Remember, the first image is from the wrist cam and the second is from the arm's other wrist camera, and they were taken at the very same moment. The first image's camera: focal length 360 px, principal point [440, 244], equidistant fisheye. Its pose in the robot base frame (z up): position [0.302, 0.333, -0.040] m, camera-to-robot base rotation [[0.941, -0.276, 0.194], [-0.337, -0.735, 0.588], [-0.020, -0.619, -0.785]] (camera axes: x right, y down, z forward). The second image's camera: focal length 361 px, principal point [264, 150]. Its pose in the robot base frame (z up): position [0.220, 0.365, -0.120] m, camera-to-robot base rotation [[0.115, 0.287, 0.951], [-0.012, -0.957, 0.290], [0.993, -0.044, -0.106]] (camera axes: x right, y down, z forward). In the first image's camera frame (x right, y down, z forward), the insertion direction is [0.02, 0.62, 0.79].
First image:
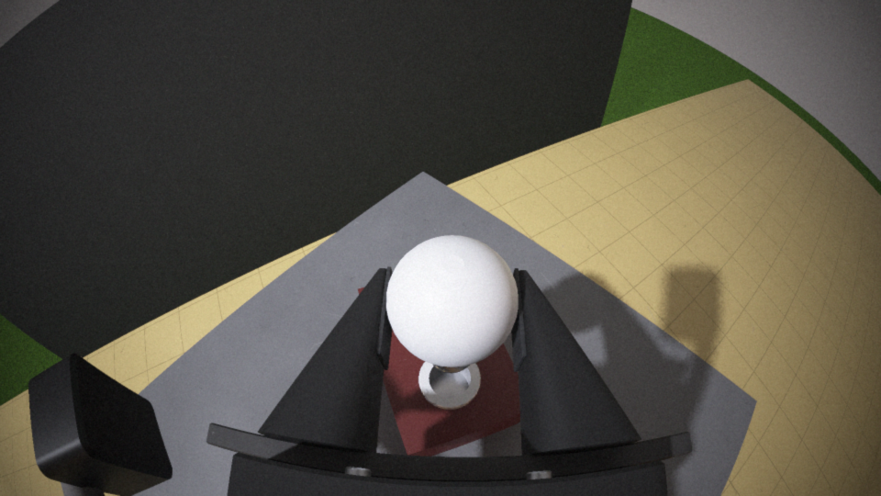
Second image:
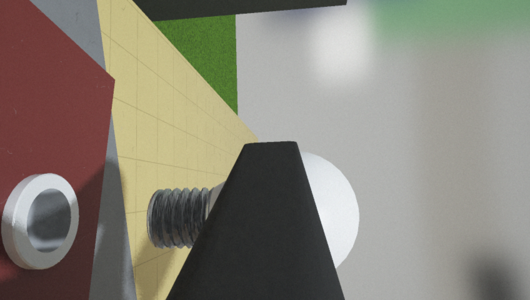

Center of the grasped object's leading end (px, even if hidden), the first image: [451, 352]
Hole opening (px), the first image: [449, 378]
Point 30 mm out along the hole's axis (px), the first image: [450, 354]
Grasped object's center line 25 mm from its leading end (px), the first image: [451, 322]
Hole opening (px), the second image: [50, 220]
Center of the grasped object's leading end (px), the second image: [158, 218]
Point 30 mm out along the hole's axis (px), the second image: [149, 217]
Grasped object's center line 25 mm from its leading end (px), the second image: [245, 216]
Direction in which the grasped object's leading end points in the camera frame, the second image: [-0.99, 0.04, 0.11]
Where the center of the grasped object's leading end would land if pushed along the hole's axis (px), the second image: [51, 220]
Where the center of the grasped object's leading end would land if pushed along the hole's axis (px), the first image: [450, 378]
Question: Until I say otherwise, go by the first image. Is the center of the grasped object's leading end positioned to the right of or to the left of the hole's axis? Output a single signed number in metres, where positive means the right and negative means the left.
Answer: 0.0005
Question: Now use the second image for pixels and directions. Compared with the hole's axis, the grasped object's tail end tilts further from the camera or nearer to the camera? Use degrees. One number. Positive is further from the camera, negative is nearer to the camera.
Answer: 0
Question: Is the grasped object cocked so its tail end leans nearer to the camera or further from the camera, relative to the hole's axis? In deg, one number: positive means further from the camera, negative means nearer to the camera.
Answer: 0
